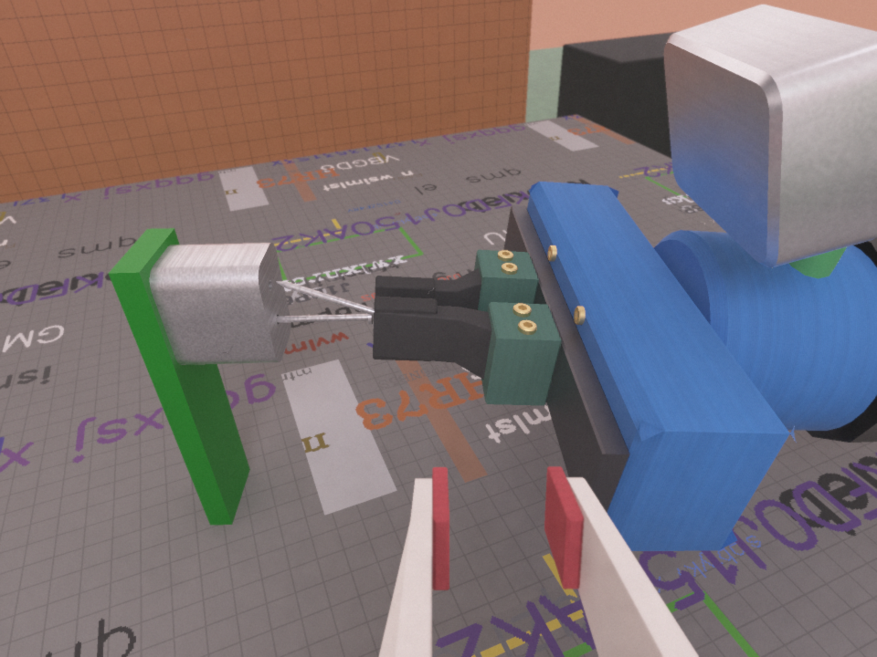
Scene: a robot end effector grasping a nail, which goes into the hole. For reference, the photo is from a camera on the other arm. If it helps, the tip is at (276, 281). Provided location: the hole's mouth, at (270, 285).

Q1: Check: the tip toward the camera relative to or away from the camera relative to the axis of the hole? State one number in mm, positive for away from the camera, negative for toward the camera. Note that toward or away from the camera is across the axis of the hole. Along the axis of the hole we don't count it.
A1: -0.6

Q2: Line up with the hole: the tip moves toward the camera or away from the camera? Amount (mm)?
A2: away, 0.6 mm

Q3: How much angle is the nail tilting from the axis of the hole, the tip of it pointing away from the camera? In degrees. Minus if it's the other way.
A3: -1
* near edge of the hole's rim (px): (268, 285)
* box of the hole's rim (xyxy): [268, 280, 271, 290]
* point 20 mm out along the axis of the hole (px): (339, 283)
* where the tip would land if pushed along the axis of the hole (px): (269, 281)
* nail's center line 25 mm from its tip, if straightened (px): (362, 279)
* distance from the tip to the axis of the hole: 1.2 mm
